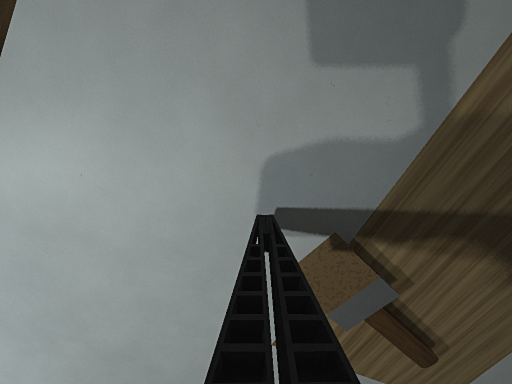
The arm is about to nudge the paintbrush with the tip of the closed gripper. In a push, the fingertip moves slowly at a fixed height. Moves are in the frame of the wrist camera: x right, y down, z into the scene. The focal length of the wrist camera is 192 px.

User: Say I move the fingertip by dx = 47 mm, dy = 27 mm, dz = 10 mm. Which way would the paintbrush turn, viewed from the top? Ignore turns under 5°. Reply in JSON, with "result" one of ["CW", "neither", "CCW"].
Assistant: {"result": "neither"}
